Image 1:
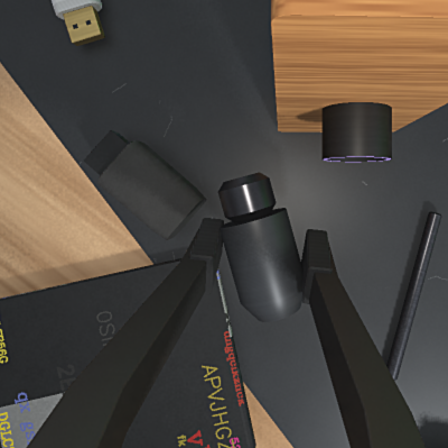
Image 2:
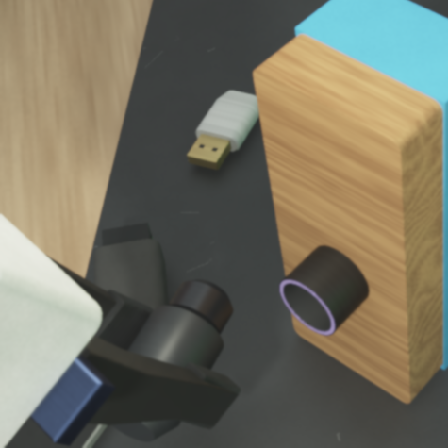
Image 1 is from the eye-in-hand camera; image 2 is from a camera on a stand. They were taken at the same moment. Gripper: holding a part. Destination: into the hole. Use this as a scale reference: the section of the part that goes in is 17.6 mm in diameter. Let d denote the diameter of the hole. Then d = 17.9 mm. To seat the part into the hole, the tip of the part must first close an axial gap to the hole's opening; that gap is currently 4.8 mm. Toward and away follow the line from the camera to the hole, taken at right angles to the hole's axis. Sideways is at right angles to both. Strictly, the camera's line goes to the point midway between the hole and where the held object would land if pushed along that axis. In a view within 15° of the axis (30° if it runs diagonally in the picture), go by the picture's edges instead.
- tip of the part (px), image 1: (241, 177)
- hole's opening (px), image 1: (356, 159)
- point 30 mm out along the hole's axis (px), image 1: (356, 260)
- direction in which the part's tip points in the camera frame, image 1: [-0.26, -0.96, -0.05]
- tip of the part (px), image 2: (210, 292)
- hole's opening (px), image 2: (307, 307)
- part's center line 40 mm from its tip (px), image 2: (142, 404)
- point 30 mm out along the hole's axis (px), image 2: (233, 381)
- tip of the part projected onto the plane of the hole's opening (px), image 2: (222, 282)
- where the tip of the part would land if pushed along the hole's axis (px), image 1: (241, 162)
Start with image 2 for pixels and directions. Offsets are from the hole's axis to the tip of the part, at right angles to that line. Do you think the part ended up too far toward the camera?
No
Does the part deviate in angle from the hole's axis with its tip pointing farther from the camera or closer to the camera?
farther
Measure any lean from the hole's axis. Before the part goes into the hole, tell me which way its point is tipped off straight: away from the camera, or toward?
Away
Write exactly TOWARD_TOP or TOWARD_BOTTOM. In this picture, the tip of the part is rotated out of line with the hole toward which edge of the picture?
TOWARD_TOP
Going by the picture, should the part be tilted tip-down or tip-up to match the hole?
tip-down
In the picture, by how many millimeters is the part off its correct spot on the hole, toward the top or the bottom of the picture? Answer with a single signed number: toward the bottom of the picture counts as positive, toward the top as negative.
-22.4 mm
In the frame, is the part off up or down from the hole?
up
